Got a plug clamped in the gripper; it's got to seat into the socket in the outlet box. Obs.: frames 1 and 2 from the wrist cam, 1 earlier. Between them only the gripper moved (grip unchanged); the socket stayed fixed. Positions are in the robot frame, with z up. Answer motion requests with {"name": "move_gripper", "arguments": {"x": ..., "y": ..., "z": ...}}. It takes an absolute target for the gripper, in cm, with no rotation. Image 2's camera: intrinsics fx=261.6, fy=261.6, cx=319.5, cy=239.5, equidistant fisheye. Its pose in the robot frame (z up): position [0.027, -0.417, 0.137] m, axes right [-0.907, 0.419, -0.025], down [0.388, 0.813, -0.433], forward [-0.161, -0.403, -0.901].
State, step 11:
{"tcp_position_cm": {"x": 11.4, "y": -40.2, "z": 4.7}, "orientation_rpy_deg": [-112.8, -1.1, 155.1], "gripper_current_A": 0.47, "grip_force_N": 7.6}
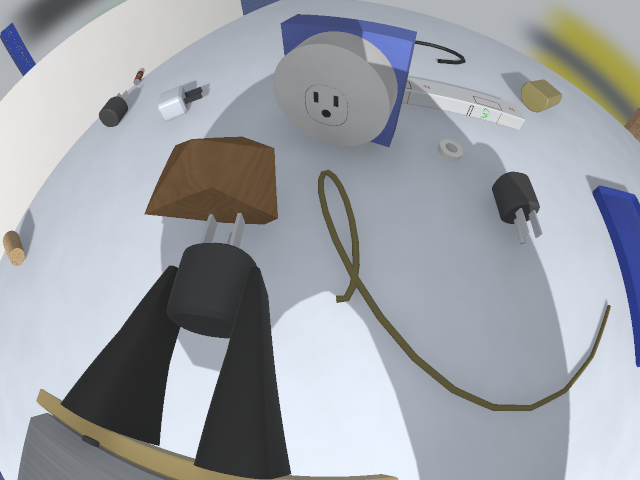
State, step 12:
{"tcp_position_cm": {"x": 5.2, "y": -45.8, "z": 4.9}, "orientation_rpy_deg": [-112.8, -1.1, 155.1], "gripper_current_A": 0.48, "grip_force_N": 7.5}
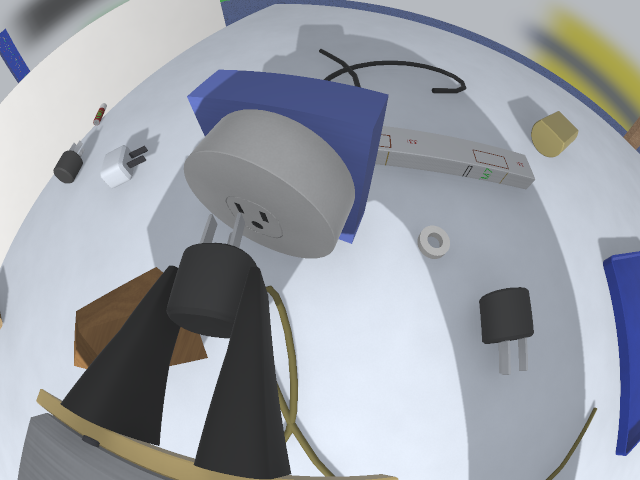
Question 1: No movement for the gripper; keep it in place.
{"name": "move_gripper", "arguments": {"x": 5.2, "y": -45.8, "z": 4.9}}
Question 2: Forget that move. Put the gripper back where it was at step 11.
{"name": "move_gripper", "arguments": {"x": 11.4, "y": -40.2, "z": 4.7}}
